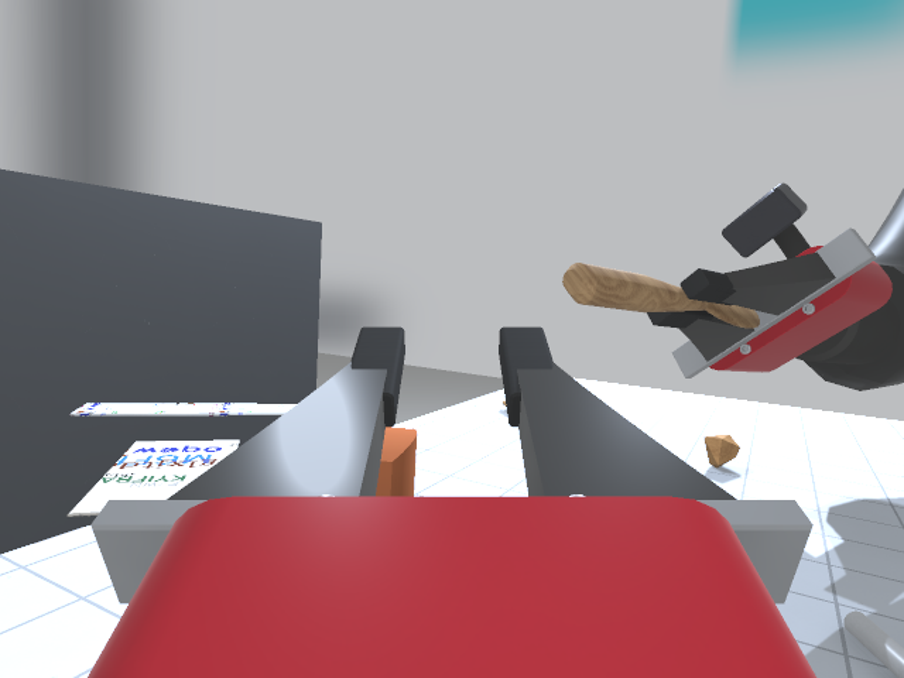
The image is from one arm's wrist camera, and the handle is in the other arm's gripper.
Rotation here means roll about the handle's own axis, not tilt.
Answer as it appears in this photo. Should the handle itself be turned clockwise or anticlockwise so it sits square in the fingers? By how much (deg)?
13° clockwise
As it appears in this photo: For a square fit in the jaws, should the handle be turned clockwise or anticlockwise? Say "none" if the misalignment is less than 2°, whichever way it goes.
clockwise
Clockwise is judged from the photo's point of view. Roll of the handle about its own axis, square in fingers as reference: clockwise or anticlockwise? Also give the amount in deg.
13° anticlockwise
